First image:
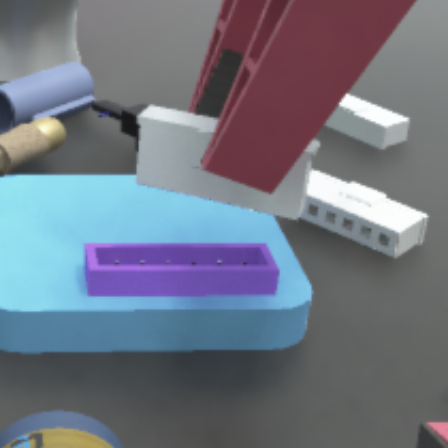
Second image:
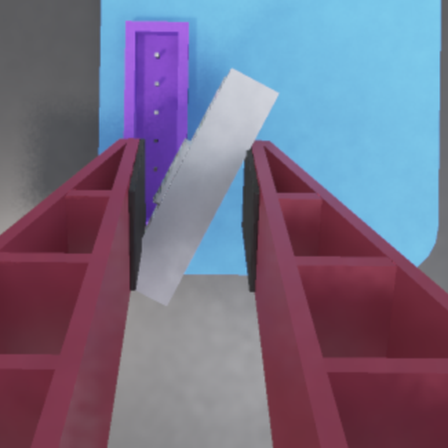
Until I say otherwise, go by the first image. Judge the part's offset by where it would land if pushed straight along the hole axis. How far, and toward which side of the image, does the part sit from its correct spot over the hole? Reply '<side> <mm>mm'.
right 7.4mm
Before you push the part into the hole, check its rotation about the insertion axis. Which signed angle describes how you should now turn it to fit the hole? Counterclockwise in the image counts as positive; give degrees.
+27°
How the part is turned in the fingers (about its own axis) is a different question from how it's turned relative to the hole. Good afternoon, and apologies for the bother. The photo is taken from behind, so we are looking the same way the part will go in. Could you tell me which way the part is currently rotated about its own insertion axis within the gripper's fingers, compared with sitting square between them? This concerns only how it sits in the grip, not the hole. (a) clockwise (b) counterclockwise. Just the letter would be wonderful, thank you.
a
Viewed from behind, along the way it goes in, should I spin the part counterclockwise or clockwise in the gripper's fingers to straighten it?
counterclockwise
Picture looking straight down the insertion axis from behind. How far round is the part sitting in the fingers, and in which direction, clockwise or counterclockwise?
27° clockwise
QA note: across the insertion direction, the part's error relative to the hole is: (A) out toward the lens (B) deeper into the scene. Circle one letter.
B
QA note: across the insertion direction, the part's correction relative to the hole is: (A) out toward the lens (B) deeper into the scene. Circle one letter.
A
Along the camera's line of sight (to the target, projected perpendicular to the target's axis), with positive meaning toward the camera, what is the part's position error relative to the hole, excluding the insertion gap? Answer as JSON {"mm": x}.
{"mm": -10.5}
